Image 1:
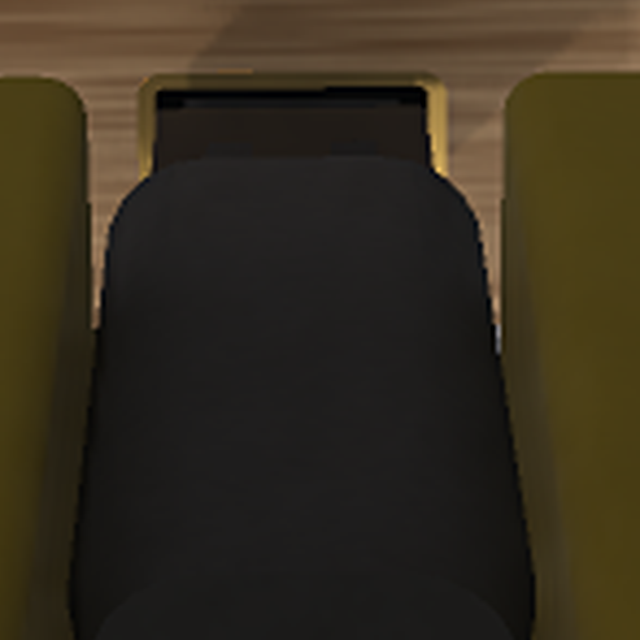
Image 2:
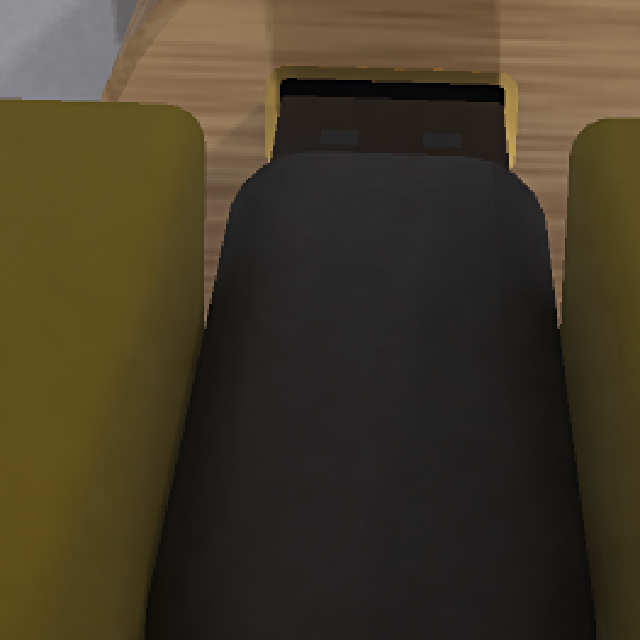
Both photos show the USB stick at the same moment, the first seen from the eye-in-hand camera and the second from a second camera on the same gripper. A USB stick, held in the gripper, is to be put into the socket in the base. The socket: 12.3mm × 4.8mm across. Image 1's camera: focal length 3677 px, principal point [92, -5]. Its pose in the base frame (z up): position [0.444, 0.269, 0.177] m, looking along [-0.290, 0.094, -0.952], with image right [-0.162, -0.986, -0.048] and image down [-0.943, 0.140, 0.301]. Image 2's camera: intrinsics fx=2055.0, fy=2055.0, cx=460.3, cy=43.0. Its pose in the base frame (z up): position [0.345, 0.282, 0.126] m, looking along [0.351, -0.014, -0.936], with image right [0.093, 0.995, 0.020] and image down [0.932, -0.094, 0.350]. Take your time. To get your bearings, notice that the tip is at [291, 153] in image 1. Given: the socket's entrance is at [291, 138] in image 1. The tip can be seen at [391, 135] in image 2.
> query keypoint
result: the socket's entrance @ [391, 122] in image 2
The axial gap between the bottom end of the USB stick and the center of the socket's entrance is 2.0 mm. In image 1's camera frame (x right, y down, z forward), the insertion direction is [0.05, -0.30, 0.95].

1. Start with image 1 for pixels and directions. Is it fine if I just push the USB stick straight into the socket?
Yes. It's lined up and straight, so guide it straight in.
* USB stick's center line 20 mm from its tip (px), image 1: [295, 326]
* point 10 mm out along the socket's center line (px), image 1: [292, 217]
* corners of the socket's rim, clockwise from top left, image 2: [279, 77], [505, 84], [501, 165], [278, 158]
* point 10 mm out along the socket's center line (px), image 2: [389, 198]
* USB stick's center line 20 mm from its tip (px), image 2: [384, 309]
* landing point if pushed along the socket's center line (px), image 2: [391, 121]
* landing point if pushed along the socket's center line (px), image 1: [291, 138]
